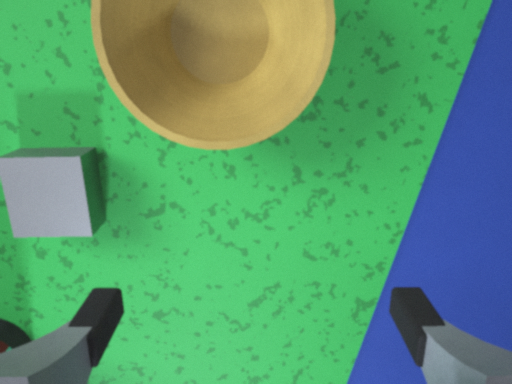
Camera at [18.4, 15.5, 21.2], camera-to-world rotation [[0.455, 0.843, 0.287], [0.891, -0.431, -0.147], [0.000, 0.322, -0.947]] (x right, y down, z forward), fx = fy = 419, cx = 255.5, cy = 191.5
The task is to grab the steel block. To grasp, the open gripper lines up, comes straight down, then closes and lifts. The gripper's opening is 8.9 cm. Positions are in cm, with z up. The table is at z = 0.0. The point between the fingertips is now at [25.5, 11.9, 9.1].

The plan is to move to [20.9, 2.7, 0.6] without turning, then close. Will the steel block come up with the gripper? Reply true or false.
true
